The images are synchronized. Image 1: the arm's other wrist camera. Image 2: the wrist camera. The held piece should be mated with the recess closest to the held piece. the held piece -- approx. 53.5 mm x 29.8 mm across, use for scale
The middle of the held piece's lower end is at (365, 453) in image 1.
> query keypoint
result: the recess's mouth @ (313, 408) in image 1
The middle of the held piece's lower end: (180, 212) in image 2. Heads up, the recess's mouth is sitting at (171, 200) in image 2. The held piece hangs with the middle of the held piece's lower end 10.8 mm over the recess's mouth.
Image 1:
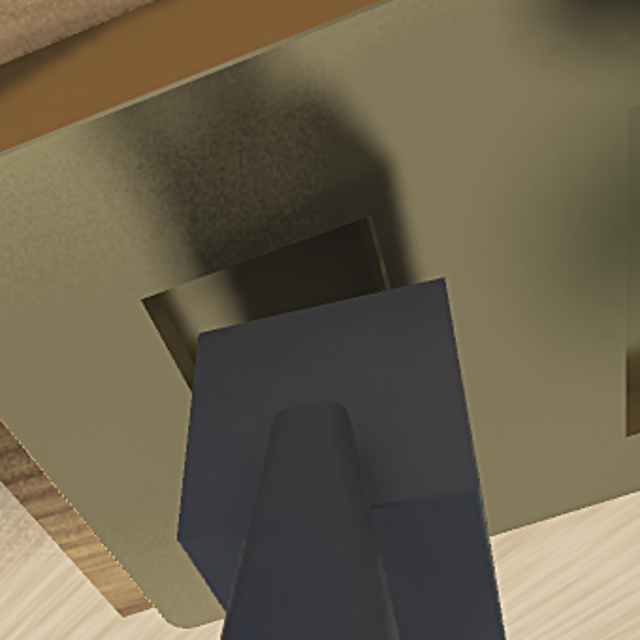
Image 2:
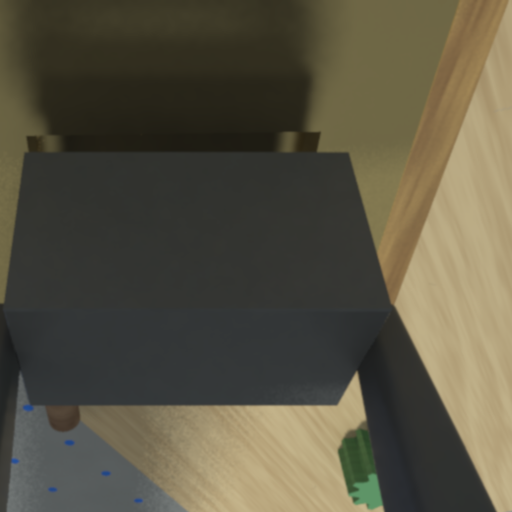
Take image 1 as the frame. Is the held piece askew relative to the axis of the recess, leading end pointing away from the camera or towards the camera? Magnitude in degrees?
Towards, 1°
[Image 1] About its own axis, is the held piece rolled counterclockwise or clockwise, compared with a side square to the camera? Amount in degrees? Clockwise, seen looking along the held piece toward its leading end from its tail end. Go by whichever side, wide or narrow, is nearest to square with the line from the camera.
Counterclockwise, 10°
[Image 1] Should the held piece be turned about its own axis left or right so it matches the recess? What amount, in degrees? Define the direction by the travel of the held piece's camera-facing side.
Left, 1°
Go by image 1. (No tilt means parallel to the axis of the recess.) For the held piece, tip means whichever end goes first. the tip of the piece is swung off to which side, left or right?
right
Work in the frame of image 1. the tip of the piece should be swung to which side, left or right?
left
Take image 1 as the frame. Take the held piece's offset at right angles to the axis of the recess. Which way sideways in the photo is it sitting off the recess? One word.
right
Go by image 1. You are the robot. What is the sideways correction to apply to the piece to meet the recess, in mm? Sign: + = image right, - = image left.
-5.6 mm
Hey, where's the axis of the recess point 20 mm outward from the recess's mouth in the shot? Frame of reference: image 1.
(338, 507)
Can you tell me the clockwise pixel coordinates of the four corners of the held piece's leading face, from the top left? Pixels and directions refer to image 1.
(198, 331), (444, 275), (490, 543), (313, 572)
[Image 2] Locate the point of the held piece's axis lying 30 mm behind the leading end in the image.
(189, 354)
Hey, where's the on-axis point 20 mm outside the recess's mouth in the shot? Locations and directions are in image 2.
(175, 268)
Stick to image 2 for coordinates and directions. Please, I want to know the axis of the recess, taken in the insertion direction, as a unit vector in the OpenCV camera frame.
[0.00, -0.70, 0.71]
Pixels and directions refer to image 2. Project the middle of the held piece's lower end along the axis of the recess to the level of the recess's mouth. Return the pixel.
(177, 177)
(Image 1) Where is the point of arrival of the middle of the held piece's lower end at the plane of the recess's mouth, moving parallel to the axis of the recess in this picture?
(351, 402)
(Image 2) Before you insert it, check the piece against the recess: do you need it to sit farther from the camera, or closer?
Farther
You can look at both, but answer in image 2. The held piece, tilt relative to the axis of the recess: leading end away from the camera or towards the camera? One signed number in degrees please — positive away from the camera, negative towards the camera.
-9
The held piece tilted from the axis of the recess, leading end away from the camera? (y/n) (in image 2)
No
